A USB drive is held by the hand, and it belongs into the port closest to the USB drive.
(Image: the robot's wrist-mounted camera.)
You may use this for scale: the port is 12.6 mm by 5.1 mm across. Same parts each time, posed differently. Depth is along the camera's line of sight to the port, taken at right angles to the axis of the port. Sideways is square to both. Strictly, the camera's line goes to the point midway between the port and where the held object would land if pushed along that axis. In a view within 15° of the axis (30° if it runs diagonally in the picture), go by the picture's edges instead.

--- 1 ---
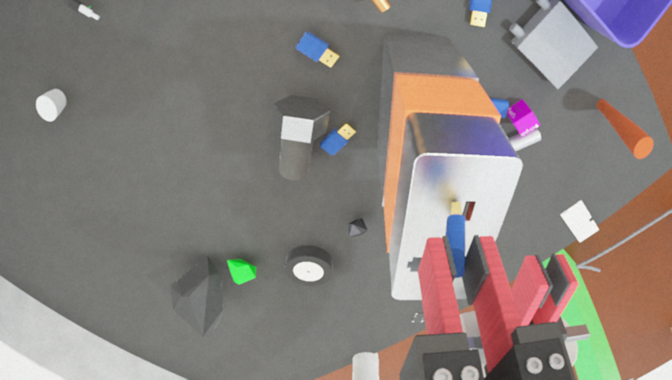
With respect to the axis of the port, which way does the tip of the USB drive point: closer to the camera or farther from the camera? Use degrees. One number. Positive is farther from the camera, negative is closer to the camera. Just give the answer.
9
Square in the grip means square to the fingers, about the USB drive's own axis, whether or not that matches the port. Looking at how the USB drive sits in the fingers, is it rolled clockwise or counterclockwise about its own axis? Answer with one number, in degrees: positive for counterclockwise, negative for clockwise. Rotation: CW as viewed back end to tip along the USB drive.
12
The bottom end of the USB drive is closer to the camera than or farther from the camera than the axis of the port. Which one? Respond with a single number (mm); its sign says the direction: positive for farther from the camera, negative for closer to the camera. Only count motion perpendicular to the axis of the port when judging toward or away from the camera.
-3.6

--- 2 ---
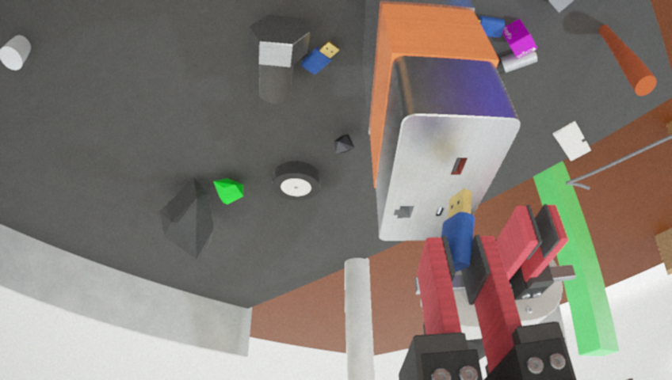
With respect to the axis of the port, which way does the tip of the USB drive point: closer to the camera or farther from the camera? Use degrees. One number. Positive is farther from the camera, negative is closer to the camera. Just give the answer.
-1
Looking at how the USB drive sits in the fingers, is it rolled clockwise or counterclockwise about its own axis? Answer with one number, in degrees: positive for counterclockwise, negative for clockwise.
-16
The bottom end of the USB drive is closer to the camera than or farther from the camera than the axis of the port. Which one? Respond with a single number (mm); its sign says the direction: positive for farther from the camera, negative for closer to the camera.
4.8

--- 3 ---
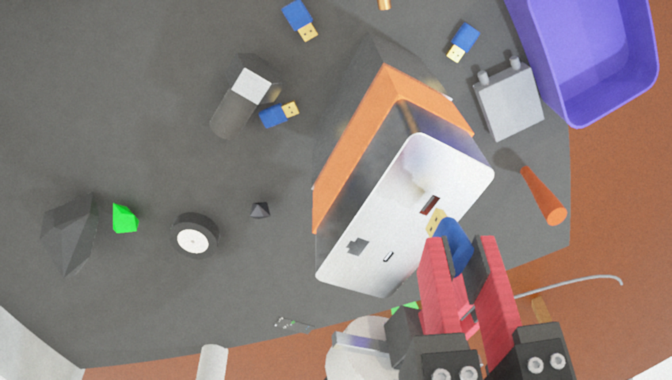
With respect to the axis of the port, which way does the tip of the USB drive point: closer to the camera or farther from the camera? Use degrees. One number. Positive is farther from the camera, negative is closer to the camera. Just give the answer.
8
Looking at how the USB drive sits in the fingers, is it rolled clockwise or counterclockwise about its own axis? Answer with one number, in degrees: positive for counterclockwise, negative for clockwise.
-19
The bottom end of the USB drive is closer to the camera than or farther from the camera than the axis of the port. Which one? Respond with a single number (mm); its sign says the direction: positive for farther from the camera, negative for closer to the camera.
0.2

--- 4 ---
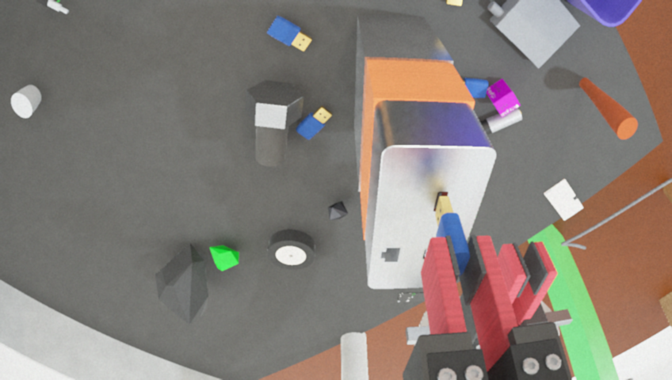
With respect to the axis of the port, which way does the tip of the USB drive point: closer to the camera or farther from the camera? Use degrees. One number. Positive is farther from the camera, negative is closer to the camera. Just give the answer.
0
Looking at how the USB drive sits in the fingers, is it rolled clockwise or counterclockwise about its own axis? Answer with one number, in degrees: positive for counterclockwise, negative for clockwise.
0
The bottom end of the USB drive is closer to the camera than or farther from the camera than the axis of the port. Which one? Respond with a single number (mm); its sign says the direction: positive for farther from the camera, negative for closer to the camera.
0.0

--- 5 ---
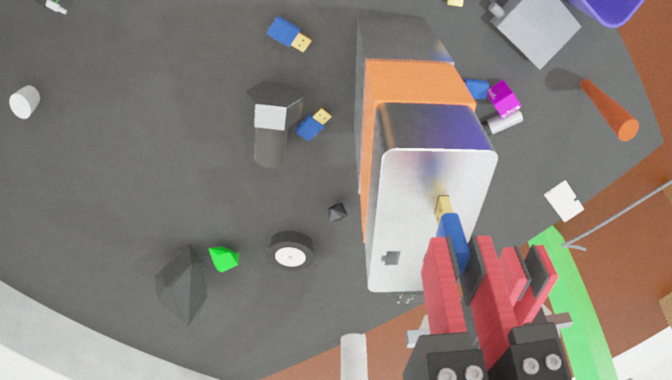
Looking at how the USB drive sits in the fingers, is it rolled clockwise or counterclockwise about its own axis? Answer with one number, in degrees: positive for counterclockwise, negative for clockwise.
0
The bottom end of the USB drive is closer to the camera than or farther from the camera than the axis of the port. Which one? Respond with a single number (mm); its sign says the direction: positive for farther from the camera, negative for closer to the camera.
0.1

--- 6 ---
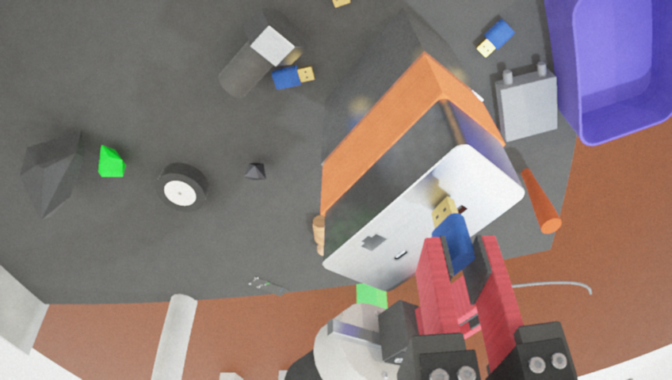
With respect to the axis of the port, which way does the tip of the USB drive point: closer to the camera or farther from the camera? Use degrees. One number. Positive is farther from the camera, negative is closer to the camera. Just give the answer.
1
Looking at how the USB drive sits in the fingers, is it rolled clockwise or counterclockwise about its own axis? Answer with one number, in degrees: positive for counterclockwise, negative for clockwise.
-28
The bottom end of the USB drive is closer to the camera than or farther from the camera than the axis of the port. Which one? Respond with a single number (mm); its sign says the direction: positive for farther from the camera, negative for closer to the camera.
-9.4

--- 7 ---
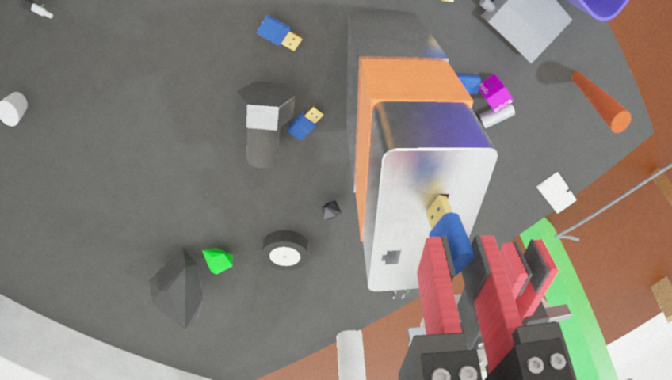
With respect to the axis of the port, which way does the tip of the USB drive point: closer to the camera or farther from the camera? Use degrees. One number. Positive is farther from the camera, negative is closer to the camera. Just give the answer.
-2
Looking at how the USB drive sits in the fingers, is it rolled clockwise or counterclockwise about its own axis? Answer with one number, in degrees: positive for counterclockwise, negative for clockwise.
-22
